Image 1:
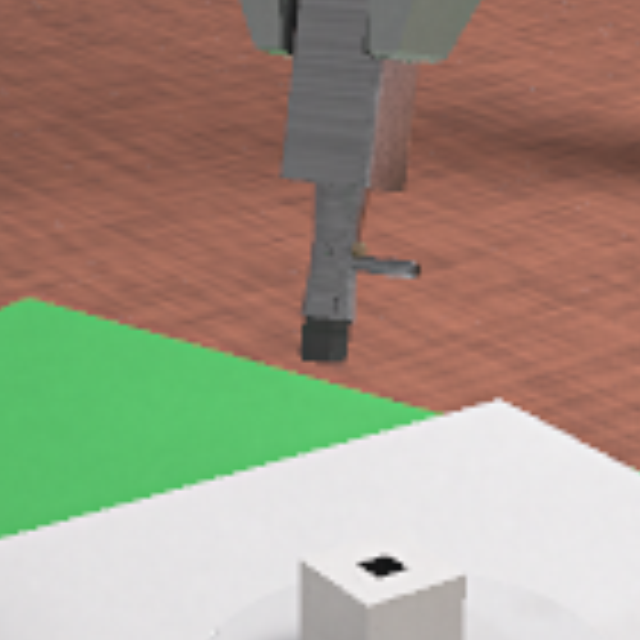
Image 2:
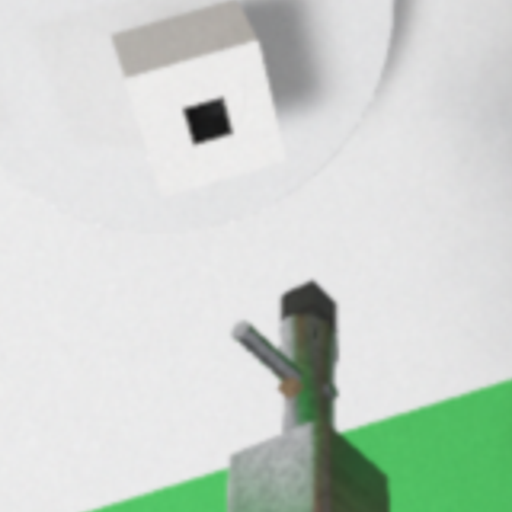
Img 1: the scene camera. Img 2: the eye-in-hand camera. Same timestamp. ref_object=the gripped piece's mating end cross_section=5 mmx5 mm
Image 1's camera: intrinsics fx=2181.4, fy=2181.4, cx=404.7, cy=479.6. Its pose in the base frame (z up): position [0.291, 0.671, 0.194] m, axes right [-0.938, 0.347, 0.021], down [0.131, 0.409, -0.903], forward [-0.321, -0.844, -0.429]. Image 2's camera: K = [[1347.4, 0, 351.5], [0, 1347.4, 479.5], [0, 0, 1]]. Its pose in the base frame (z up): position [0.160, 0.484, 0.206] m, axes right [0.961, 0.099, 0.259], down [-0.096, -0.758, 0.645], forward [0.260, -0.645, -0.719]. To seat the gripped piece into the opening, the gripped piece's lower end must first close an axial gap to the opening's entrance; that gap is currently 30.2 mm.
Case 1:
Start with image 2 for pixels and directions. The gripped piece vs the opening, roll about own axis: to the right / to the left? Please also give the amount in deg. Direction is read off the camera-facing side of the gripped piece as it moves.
left, 24.4 degrees
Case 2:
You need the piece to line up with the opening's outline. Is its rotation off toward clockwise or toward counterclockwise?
It's off toward counterclockwise.
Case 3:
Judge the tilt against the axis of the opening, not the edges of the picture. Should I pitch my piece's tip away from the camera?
Yes.
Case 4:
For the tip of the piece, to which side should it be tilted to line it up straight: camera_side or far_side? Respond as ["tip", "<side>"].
["tip", "far_side"]
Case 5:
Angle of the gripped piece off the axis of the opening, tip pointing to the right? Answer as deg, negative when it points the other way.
+16.9
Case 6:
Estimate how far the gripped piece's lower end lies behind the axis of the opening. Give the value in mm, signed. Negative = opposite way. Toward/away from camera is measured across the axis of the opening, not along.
+9.9
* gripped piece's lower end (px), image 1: x=322, y=362
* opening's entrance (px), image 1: x=382, y=566
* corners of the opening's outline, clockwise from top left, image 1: x=355, y=563, x=386, y=554, x=409, y=568, x=378, y=578
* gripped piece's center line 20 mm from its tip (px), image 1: x=338, y=222
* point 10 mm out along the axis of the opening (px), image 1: x=383, y=505
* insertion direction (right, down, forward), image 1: [-0.02, 0.90, 0.43]
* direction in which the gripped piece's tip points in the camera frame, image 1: [-0.12, 0.99, 0.11]
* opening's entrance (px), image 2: x=208, y=121
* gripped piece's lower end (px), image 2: x=308, y=295
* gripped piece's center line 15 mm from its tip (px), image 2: x=309, y=394
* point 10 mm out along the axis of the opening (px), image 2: x=222, y=157
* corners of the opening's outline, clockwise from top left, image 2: x=181, y=108, x=224, y=95, x=234, y=134, x=192, y=146
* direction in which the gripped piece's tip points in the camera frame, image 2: [-0.02, -0.83, 0.56]
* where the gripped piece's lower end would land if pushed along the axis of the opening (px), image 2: x=256, y=173
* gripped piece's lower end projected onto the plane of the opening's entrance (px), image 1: x=321, y=549
